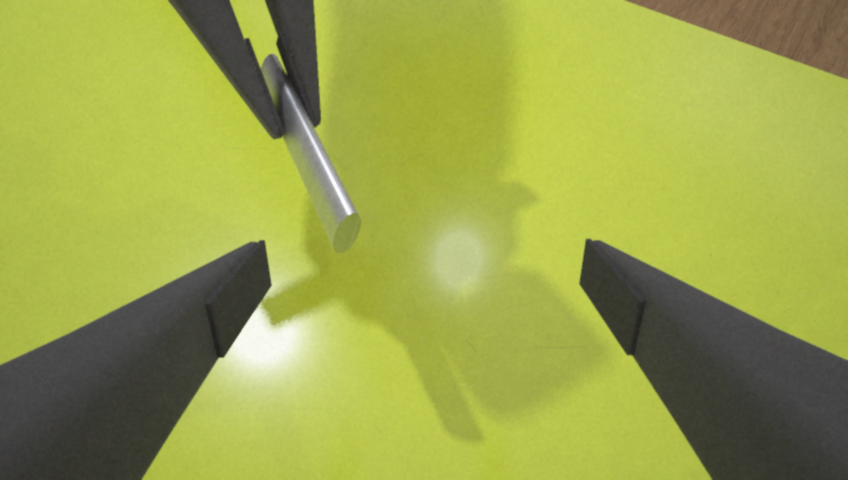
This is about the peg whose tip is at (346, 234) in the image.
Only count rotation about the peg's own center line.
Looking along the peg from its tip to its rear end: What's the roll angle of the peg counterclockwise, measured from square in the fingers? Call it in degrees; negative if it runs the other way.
-15
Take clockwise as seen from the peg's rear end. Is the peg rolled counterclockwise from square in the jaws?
Yes
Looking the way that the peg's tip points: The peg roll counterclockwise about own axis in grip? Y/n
Yes
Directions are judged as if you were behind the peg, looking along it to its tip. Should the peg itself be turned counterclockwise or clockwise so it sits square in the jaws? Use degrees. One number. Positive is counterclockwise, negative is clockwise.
-15
